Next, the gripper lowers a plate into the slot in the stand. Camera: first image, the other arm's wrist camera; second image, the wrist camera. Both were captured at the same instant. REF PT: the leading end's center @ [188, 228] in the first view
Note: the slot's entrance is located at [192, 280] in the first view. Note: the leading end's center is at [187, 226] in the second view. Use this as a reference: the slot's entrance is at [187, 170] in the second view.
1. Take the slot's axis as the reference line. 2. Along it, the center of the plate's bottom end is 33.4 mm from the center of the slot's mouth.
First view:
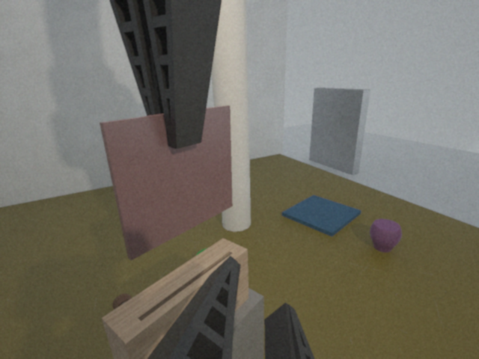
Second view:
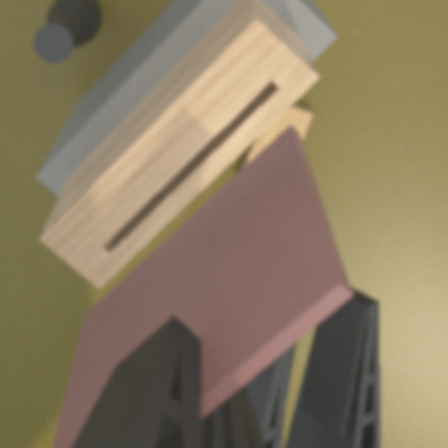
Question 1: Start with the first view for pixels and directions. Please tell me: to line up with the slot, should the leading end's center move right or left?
left

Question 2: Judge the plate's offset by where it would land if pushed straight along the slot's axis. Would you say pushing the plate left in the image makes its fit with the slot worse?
No

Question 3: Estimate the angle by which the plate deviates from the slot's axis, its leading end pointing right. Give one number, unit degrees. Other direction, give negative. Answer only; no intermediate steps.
-1

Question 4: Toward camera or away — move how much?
1.1 mm toward the camera.

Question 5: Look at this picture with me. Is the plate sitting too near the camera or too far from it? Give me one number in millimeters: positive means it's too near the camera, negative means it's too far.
-1.1 mm

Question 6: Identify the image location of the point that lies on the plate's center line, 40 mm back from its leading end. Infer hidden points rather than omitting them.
[181, 155]

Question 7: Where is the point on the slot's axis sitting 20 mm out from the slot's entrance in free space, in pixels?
[188, 251]

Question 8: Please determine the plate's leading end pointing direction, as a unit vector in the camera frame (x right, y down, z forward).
[0.00, 0.92, 0.39]

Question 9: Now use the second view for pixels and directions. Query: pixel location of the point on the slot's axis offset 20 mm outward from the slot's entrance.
[184, 204]

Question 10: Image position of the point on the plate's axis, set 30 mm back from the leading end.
[183, 307]

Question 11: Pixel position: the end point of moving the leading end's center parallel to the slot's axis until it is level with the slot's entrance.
[191, 166]

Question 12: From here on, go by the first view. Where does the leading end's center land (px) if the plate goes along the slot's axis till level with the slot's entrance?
[194, 278]
